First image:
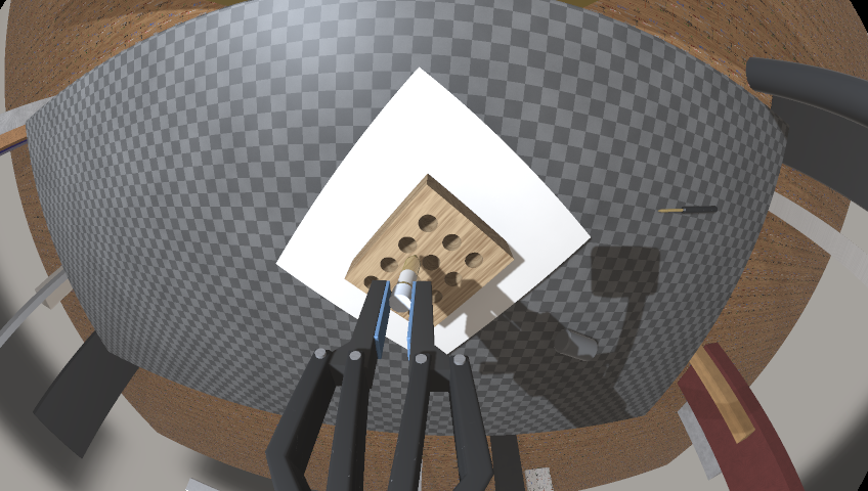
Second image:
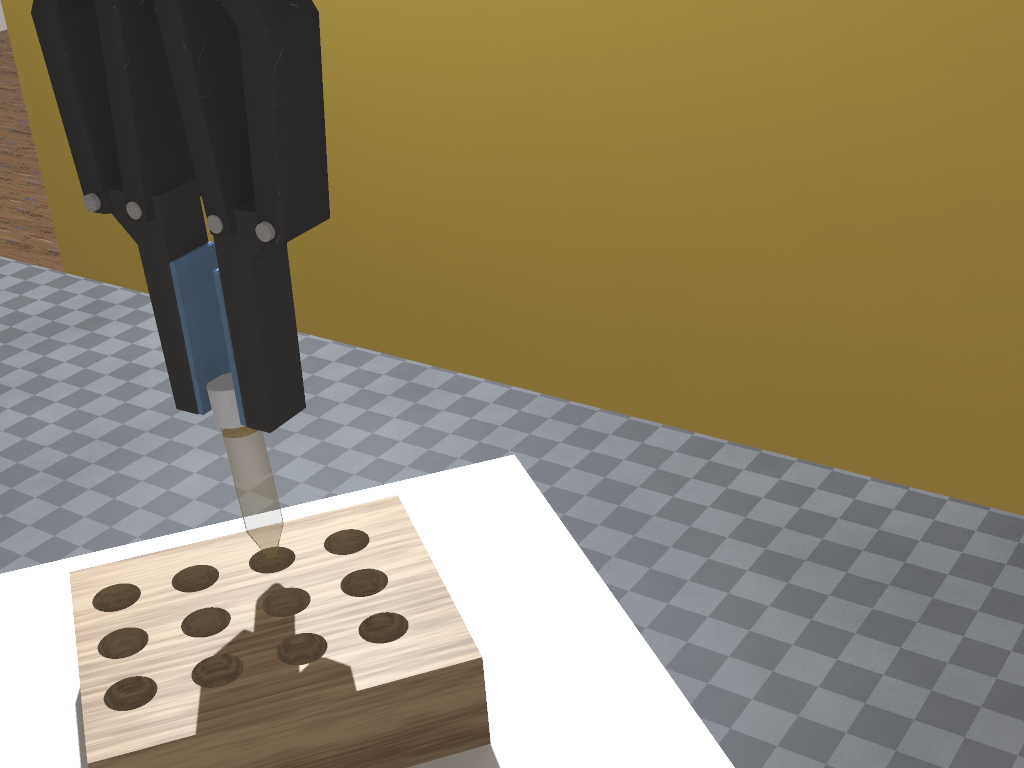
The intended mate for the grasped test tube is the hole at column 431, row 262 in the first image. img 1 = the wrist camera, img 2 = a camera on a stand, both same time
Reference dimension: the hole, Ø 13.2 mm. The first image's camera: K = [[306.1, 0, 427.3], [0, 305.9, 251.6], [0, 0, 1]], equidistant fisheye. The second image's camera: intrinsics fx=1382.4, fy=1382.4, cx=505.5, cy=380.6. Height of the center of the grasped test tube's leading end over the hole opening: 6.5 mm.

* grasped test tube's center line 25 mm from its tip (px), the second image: (252, 476)
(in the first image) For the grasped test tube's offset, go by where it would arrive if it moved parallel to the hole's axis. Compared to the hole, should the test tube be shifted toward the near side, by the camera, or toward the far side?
Toward the far side, 8 mm.
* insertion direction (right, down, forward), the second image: [0.07, 0.89, 0.46]
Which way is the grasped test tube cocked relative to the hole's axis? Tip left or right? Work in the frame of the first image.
right
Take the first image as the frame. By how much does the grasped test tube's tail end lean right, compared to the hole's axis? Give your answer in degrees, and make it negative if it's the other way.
-5.6
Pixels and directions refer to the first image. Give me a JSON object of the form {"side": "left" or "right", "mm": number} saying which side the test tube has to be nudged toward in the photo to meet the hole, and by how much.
{"side": "right", "mm": 12}
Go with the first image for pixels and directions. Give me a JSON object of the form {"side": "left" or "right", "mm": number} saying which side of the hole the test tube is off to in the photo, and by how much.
{"side": "left", "mm": 12}
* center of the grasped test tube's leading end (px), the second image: (271, 555)
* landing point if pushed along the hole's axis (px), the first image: (415, 251)
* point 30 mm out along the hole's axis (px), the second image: (270, 508)
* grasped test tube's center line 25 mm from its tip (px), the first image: (408, 275)
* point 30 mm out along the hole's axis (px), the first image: (430, 287)
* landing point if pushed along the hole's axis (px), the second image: (275, 574)
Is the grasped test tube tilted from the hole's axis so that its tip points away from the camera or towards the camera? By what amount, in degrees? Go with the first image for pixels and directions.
1.0 degrees away
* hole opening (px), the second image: (286, 602)
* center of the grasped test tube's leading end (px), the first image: (415, 256)
